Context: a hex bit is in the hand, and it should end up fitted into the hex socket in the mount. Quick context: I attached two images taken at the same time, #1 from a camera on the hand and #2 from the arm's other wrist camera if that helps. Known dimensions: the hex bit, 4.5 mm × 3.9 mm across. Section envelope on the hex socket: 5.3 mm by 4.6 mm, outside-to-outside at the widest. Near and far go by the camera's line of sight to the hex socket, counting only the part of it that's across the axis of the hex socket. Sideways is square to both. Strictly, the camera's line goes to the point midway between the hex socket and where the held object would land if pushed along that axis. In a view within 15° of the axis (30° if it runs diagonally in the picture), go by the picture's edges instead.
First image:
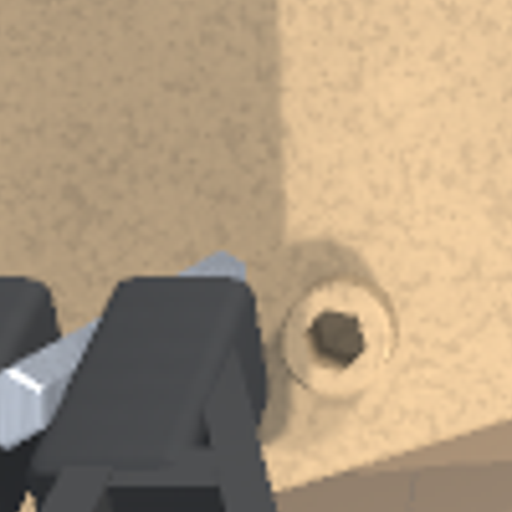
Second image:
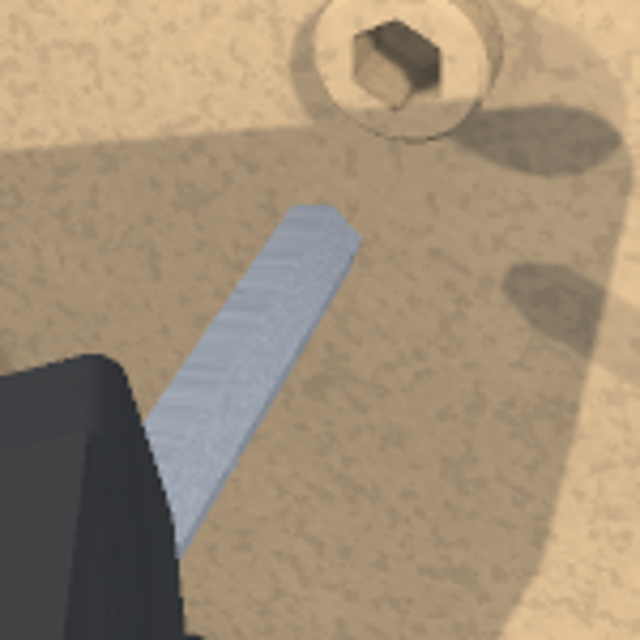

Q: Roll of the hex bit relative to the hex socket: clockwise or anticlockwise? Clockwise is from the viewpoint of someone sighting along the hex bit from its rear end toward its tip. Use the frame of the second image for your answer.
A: clockwise

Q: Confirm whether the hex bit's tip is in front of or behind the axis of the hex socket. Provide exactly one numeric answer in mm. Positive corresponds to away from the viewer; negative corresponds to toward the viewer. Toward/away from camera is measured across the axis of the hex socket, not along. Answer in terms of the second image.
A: 10

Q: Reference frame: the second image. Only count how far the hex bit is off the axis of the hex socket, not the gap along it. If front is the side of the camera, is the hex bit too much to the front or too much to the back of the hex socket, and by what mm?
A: Too much to the back, 10 mm.

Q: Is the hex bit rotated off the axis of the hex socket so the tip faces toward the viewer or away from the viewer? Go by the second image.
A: toward
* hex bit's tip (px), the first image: [221, 278]
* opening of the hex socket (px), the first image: [334, 340]
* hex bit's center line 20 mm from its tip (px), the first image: [130, 333]
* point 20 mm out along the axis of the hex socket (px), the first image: [271, 416]
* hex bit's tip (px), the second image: [323, 234]
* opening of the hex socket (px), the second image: [396, 66]
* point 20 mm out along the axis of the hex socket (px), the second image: [250, 289]
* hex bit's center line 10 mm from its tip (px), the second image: [249, 351]
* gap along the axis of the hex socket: 2 mm
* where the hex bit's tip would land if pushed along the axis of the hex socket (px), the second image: [334, 216]
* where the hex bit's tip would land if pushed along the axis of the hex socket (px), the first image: [228, 273]

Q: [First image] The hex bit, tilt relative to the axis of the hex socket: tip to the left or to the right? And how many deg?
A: 1.5° right

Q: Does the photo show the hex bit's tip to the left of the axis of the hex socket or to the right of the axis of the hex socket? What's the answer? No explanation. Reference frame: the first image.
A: left

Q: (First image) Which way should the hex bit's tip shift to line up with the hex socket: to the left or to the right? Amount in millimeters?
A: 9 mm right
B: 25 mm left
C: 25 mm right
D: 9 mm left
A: A
